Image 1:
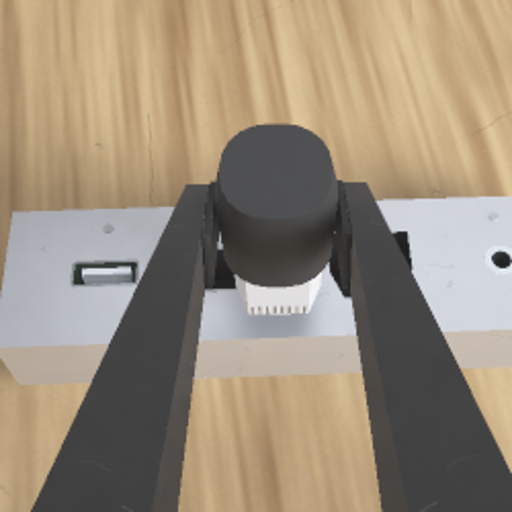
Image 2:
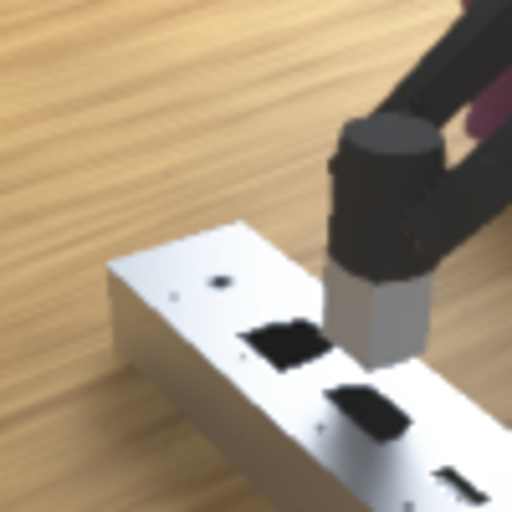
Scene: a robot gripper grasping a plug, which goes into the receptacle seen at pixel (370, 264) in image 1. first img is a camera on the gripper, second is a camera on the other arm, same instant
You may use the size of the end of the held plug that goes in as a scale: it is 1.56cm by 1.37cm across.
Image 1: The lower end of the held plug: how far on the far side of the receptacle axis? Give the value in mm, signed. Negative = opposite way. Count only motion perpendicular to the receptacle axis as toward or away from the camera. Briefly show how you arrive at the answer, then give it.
Image 1: tip at [278, 280], receptacle at [370, 264]
Image 2: tip at [376, 346], receptacle at [291, 342]
Let g be the gap along the axis, d the offset away from image 1's camera, and s the offset to the right in image 1
s ≈ -17.4 mm
In image 1 it looks -6.0 mm out along the axis: 0.5 g + 0.86 d + 0.09 s = -6.0
In image 2 it looks -1.2 mm out along the axis: 0.85 g - 0.2 d + 0.49 s = -1.2
Solving: g = 6.5 mm, d = -8.9 mm
Answer: -8.9
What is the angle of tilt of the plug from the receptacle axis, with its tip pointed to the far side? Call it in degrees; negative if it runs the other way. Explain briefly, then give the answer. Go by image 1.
If it were straight, the plug would be seen about 28° from end-on
It's seen about 24° from end-on
Its upper end leans 28 - 24 = 4° to the near side, so its tip points to the far side
Answer: +4
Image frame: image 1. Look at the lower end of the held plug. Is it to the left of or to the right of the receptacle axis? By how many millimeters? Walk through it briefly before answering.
Tip at [278, 280], receptacle at [370, 264]
Gap along the axis ≈ 6.5 mm
Pushed straight in, it lands at [278, 296]
Its miss has a component of 89.0 px left
Scale that way ≈ 5.12 px/mm
Offset = 89.0 / 5.12 = 17.4 mm
Answer: left, 17.4 mm
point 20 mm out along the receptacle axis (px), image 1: [380, 209]
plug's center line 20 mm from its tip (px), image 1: [277, 232]
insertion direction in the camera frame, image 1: [0.00, 0.51, 0.86]
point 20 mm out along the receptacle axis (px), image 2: [288, 245]
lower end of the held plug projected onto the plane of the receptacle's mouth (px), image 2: [376, 377]
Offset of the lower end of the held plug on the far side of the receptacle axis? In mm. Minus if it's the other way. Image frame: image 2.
-12.4
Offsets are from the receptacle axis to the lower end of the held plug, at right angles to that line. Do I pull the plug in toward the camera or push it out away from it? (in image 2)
Push it out away from the camera, 12.4 mm.
